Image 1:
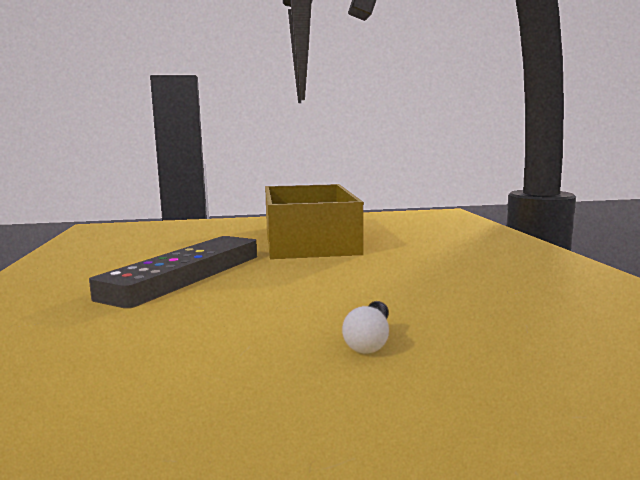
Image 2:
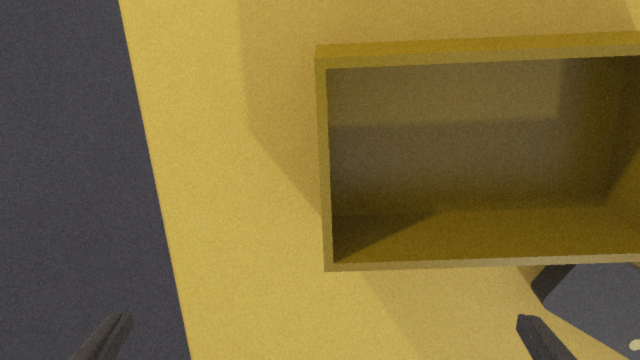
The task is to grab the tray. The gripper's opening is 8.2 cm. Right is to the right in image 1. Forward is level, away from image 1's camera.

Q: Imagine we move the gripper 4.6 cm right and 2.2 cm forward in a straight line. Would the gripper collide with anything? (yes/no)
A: no
